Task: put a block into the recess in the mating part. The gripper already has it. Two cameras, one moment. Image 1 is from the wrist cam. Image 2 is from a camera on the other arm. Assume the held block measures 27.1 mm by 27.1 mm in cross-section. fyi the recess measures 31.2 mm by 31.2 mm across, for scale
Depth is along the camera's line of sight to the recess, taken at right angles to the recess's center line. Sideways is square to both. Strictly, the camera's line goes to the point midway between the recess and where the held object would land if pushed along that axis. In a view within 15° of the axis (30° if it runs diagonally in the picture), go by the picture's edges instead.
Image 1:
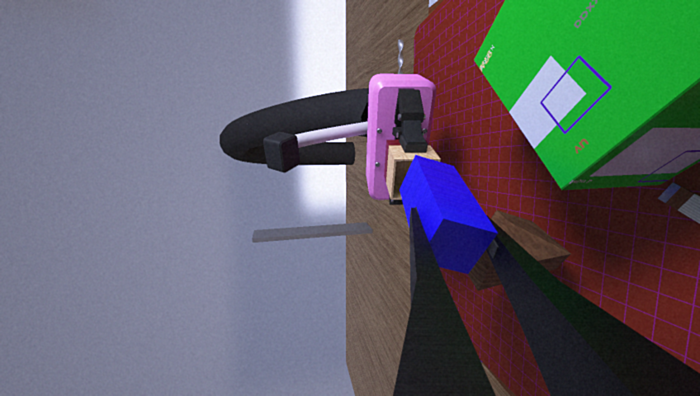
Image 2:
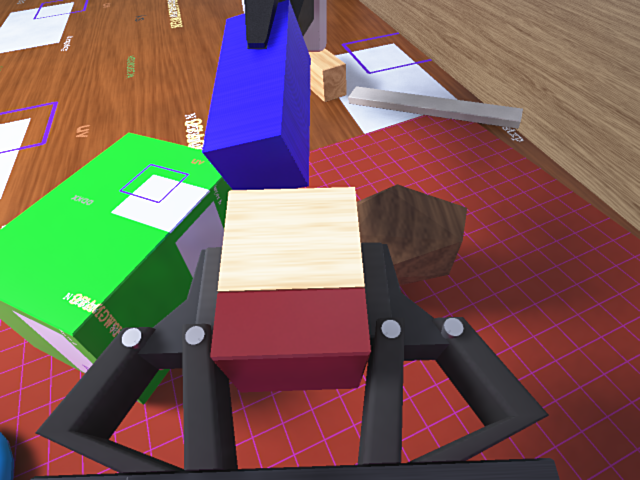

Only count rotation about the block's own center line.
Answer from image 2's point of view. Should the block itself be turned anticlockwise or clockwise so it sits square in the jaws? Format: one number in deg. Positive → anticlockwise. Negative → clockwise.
-17
